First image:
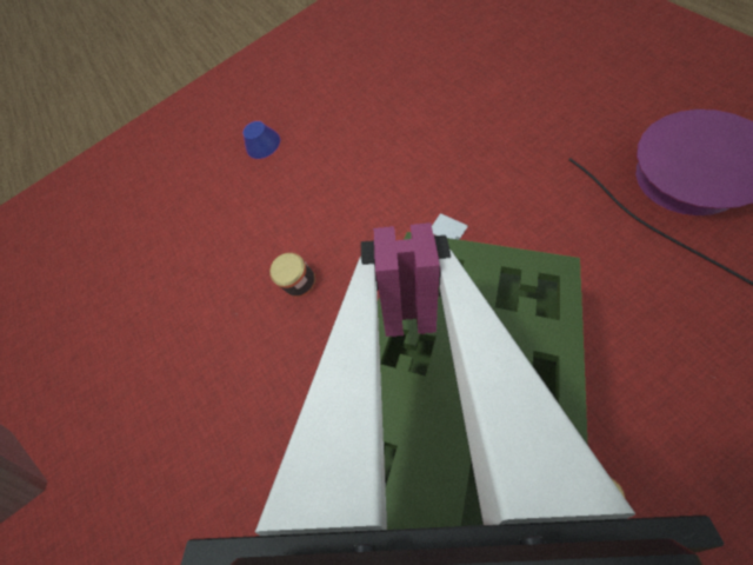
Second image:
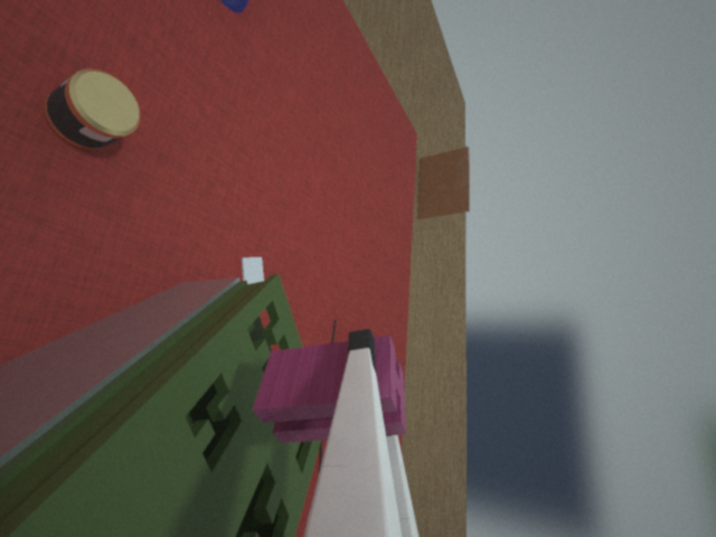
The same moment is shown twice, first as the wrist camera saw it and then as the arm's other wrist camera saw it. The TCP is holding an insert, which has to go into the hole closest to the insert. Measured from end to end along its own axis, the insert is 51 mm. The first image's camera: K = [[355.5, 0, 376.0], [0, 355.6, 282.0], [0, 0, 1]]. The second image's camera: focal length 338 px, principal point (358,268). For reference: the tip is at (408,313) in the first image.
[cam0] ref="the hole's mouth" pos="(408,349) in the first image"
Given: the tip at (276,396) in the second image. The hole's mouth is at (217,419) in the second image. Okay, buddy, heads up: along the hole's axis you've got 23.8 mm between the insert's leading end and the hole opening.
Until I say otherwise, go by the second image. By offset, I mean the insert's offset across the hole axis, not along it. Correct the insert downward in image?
Yes
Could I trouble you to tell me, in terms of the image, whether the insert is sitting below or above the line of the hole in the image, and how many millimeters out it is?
Above, 6 mm
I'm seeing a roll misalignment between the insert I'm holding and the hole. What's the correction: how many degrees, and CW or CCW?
21° CW
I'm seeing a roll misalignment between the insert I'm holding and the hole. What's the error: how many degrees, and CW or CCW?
21° CCW
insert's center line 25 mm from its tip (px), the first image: (406,284)
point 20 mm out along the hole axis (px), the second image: (262,413)
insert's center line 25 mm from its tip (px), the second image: (332,390)
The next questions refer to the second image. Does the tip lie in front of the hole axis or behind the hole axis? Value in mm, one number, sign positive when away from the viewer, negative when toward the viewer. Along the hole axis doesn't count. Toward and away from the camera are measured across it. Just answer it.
+5
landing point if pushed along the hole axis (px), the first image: (409,338)
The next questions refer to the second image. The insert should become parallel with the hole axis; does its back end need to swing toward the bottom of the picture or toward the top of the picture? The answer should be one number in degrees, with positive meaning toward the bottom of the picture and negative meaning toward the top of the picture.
-1
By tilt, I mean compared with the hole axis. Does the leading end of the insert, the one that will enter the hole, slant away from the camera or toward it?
away
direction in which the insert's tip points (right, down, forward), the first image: [0.10, 0.64, 0.76]
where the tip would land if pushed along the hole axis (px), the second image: (225,403)
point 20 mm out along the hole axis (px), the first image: (407,329)
